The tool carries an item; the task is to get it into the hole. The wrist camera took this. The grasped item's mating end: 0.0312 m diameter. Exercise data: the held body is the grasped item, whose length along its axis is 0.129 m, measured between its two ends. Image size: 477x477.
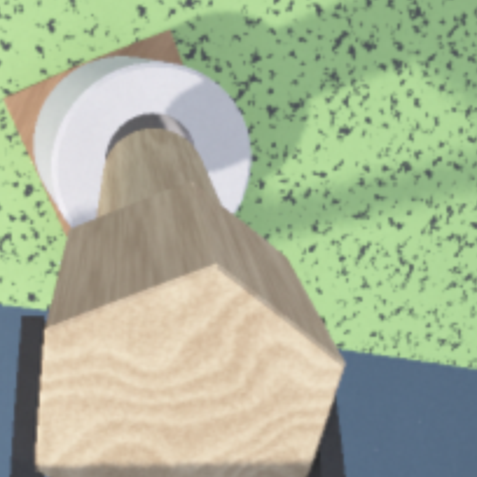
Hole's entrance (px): x=151, y=159
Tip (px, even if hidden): x=153, y=176
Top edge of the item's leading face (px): x=154, y=133
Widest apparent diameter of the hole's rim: 94 px
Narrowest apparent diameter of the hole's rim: 89 px
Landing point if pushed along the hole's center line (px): x=131, y=160

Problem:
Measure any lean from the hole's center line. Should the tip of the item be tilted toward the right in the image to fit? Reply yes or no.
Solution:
no

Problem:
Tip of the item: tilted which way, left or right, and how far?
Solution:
14° to the right

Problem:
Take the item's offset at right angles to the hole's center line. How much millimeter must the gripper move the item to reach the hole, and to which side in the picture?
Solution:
7.3 mm to the right

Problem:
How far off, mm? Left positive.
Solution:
7.3 mm

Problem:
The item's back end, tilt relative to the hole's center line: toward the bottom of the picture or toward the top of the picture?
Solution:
Down

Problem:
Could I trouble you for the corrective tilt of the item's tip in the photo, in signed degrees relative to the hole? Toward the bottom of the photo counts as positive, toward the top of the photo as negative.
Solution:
+2°
